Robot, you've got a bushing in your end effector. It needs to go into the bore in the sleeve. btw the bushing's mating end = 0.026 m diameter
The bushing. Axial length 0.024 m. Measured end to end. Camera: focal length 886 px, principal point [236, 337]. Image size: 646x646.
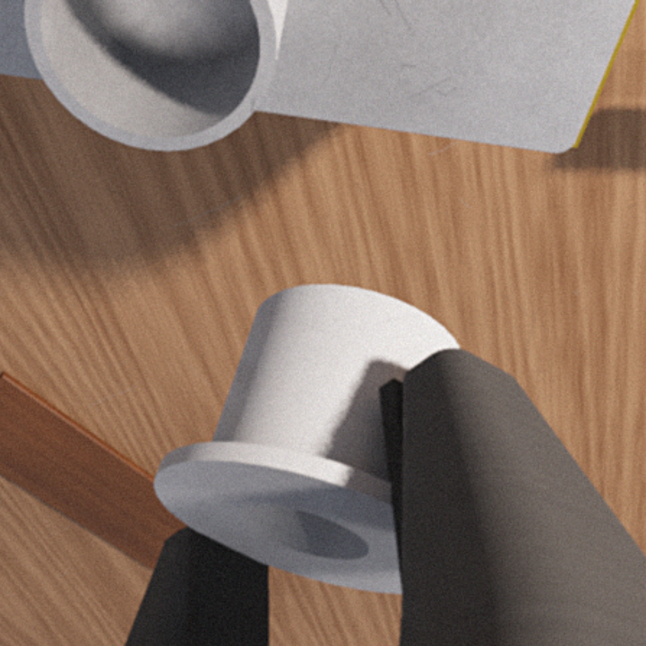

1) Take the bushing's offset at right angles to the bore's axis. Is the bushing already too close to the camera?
No

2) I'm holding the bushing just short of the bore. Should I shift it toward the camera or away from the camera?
I should shift it toward the camera.

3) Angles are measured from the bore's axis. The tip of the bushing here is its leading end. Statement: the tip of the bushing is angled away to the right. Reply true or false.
true

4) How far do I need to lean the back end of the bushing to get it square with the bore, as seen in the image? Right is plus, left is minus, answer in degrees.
8°

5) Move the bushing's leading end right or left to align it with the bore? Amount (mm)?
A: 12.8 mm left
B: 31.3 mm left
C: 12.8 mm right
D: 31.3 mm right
B

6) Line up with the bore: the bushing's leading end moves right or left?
Left

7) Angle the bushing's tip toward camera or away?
away
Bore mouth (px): [150, 42]
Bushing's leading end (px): [355, 347]
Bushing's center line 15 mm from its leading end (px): [325, 456]
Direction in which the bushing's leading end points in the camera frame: [0.30, -0.83, 0.47]
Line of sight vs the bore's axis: 30 degrees
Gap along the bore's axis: 20.9 mm
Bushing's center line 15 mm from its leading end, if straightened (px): [351, 444]
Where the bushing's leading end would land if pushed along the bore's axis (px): [360, 239]
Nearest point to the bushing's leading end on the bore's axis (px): [110, 138]
